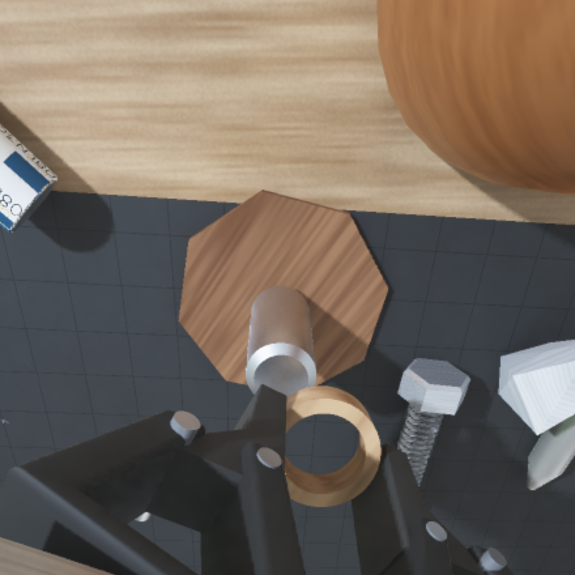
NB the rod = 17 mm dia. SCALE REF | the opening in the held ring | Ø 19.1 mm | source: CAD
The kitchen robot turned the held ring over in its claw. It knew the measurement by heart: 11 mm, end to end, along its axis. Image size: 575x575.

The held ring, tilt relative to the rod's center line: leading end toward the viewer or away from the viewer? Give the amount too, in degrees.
Away, 16 degrees
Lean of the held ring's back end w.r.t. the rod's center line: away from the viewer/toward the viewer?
Toward
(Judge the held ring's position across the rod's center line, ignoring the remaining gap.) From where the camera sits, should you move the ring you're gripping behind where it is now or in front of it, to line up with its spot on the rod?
In front
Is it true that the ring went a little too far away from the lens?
Yes
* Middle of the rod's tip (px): (281, 379)
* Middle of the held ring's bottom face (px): (320, 437)
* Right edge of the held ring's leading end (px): (373, 434)
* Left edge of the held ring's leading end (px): (266, 441)
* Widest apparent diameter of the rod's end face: 55 px
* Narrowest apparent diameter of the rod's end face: 47 px
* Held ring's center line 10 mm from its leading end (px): (322, 452)
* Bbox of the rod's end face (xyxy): [253, 354, 308, 402]
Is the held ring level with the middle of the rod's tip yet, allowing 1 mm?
No
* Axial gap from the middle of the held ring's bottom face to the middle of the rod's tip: 8 mm
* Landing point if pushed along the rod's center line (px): (318, 418)
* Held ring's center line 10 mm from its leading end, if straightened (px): (322, 463)
